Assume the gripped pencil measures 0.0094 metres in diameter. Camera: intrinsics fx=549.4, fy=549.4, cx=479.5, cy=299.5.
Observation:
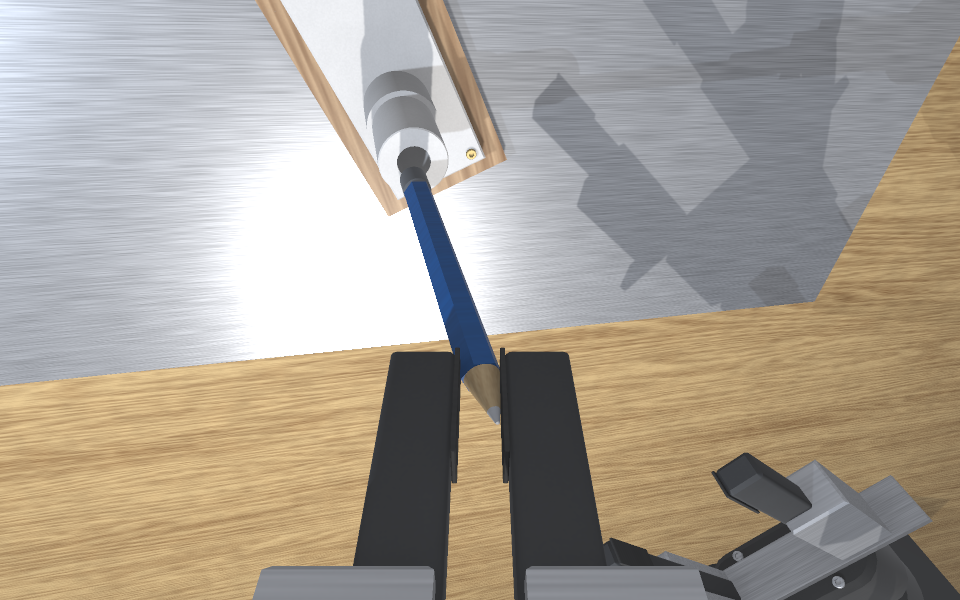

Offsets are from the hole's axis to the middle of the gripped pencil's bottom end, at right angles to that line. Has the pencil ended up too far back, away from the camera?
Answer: Yes
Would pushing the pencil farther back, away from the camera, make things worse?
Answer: Yes
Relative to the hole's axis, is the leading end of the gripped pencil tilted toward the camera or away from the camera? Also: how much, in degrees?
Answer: toward, 0.8 deg
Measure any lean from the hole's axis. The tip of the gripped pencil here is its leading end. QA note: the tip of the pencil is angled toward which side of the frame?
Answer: Left
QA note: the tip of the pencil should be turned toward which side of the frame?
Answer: Right
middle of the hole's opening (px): (413, 162)
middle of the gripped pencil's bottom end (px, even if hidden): (412, 178)
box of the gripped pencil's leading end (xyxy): [402, 168, 423, 187]
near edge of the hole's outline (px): (409, 146)
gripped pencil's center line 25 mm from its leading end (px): (425, 213)
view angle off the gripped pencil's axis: 27.2 deg
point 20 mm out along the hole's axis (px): (421, 189)
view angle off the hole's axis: 24.9 deg
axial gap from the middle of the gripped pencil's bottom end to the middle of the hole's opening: 1.5 mm
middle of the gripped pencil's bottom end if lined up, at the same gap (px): (414, 164)
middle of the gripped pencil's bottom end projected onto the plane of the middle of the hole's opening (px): (412, 176)
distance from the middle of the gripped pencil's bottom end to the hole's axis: 5.1 mm
